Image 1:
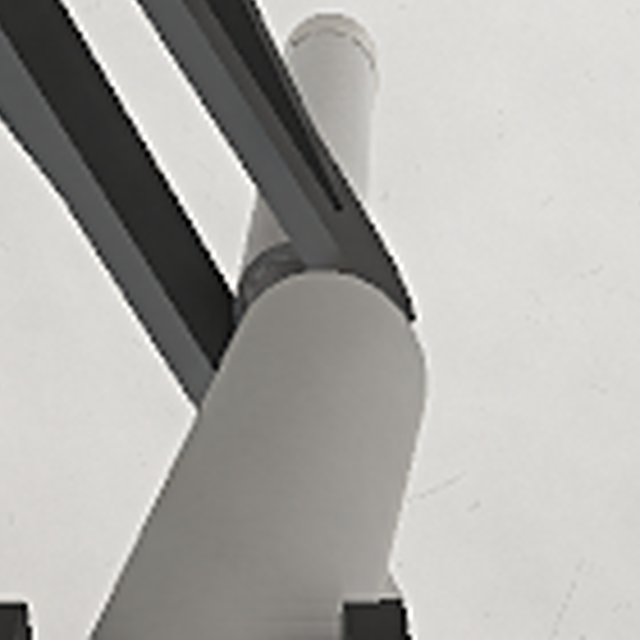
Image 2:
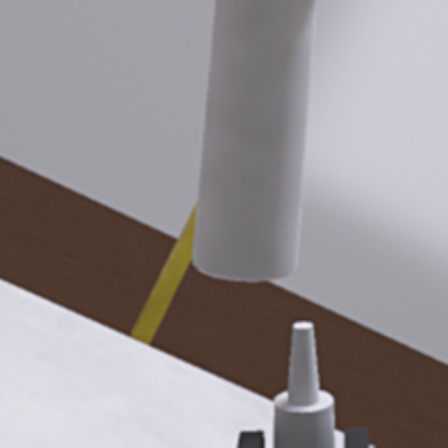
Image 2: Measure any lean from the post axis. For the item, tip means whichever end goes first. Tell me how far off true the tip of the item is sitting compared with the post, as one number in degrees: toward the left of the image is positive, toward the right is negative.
5°
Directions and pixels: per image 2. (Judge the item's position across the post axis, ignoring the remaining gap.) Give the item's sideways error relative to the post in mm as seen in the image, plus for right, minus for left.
-6.0 mm
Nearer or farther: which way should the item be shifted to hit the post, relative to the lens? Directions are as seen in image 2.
Farther
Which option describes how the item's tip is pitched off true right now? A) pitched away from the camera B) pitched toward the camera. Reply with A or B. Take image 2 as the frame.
A
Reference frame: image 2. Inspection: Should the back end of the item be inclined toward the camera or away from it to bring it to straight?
The back end should be inclined 4° away from the camera.
